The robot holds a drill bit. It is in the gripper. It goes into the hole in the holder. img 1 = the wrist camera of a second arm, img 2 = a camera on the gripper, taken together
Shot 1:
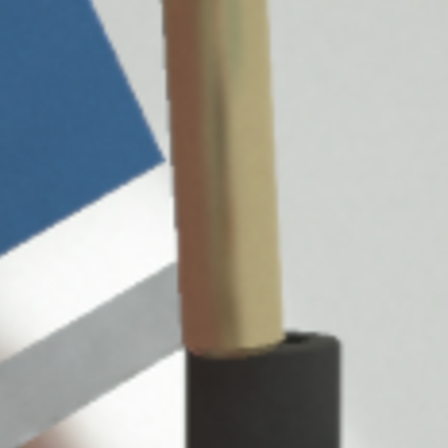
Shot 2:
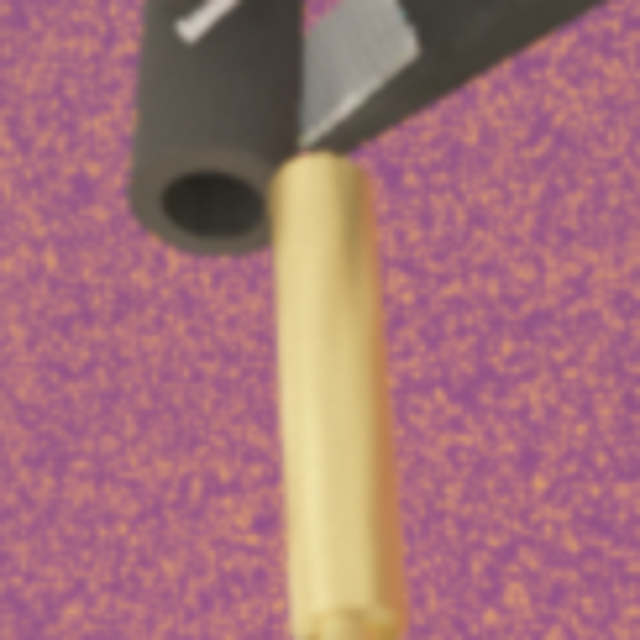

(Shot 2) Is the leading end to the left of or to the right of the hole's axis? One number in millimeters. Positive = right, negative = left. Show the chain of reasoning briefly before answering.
Leading end at [321, 183], hole at [213, 206]
Gap along the axis ≈ 0.5 mm
Pushed straight in, it lands at [322, 179]
Its miss has a component of 107.7 px right
Scale that way ≈ 9.19 px/mm
Offset = 107.7 / 9.19 = 11.7 mm
Final answer: +11.7
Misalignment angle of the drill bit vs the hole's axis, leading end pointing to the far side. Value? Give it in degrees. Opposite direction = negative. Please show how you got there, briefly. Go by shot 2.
If it were straight, the drill bit would be seen about 50° from end-on
It's seen about 50° from end-on
Its tail end leans 50 - 50 = 0°
Final answer: 0
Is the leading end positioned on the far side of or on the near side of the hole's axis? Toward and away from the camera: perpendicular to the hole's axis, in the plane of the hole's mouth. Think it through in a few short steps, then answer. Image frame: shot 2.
Shot 2: leading end at [321, 183], hole at [213, 206]
Shot 1: leading end at [233, 349], hole at [262, 338]
Let g be the gap along the axis, d the offset away from shot 2's camera, and s the offset to the right in shot 2
s ≈ 11.7 mm
In shot 2 it looks -3.5 mm out along the axis: 0.78 g + 0.63 d - 0.03 s = -3.5
In shot 1 it looks -3.1 mm across the axis (right is positive): -0.77 d - 0.64 s = -3.1
Solving: g = 0.6 mm, d = -5.7 mm
Final answer: Near side
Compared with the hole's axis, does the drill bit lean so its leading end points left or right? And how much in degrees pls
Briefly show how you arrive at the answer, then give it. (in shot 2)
Leading end at [321, 183]
30 mm back along its center line: [337, 424]
If it were straight, that would be at [315, 423]
The difference has a component of 21.8 px right
At about 9.97 px/mm, that's 21.8 / 9.97 = 2.2 mm
Its tail end leans asin(2.2 / 30) = 4° that way, so its leading end points left
Final answer: Left, 4°
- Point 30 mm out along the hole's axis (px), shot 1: [261, 86]
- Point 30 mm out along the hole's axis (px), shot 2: [199, 442]
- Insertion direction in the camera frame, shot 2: [0.00, -0.93, 0.38]
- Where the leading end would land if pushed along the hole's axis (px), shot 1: [233, 353]
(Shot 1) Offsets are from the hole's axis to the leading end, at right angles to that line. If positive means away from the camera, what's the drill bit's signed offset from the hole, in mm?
-12.6 mm
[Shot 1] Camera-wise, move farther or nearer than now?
Farther
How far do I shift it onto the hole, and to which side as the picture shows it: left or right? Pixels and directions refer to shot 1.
3.2 mm to the right
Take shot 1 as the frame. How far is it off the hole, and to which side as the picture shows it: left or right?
3.2 mm to the left
